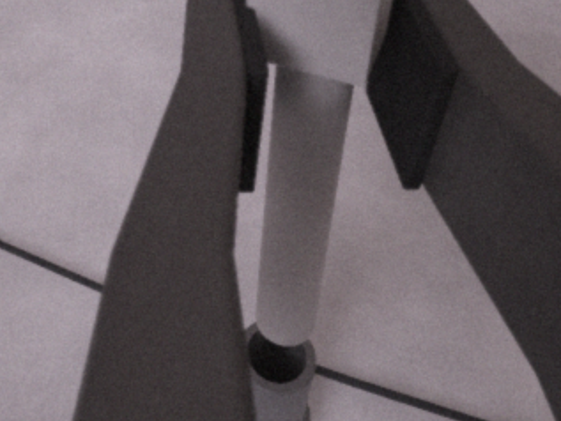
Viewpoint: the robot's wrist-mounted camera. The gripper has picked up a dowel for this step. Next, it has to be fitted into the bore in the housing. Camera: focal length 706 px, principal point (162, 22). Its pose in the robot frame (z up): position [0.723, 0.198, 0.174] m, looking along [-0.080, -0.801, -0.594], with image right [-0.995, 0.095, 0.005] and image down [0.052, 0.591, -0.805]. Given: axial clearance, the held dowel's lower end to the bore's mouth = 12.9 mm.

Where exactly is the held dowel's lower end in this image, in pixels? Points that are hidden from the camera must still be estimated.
(284, 320)

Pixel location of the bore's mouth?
(276, 354)

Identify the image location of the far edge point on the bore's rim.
(281, 327)

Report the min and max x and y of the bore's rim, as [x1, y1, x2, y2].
[247, 326, 306, 383]

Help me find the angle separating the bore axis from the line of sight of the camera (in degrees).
30°

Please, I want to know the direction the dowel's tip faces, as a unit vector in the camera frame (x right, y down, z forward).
[0.02, 0.83, 0.56]

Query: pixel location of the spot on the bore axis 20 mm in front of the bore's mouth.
(287, 298)

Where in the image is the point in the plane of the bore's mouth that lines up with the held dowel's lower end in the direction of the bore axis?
(277, 355)

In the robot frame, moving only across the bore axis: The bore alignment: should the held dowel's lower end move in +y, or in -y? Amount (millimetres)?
-y, 0.2 mm

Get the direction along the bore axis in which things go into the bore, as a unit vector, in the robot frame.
[0.00, 0.00, -1.00]

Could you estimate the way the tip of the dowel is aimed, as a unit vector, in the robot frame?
[-0.02, 0.05, -1.00]

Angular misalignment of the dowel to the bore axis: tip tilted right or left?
Right

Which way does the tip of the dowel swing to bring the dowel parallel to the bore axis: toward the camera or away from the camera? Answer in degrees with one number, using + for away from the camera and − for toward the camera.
2

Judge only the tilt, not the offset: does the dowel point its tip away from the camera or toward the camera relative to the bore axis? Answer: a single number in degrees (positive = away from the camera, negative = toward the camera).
-2

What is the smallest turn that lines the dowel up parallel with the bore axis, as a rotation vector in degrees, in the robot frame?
[-3, -1, 0]
